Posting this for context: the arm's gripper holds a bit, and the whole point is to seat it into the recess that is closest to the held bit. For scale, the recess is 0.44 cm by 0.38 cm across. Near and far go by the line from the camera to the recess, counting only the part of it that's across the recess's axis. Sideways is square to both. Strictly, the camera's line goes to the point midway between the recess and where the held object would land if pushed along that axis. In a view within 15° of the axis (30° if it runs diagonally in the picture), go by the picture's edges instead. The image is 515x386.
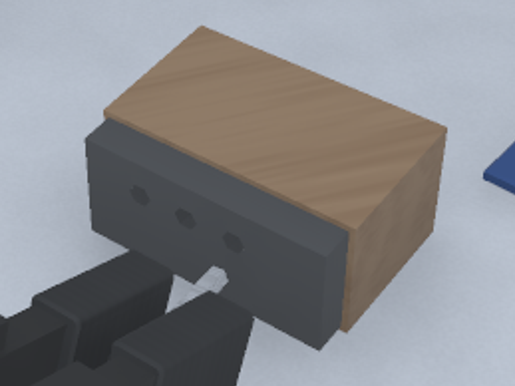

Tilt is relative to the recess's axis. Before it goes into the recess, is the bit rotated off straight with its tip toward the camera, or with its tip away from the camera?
It's rotated with its tip away from the camera.
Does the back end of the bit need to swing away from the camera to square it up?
Yes
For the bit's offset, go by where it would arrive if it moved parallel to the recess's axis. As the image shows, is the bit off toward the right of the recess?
Yes
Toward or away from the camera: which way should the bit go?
Away from the camera
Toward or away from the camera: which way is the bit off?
Toward the camera
